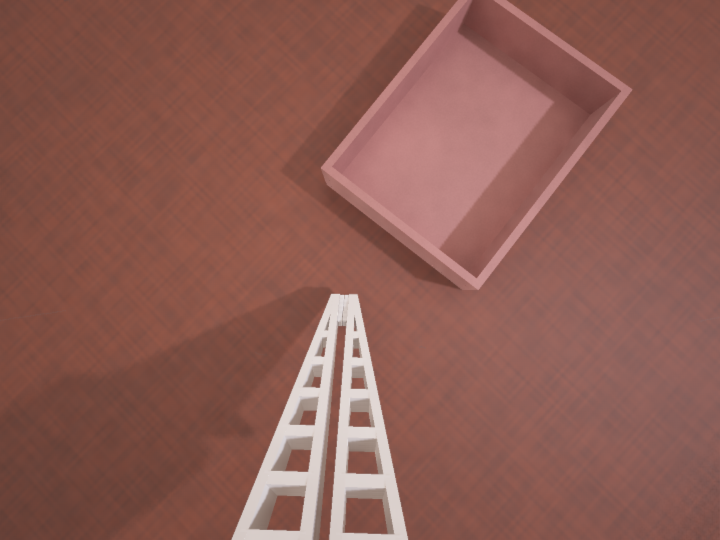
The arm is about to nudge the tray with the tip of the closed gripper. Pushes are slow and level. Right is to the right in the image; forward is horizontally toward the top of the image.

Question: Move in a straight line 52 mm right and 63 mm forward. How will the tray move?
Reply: It slides along with almost no turn.

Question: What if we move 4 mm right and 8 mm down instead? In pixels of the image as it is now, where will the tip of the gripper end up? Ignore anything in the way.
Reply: (351, 296)

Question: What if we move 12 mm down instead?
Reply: (346, 296)
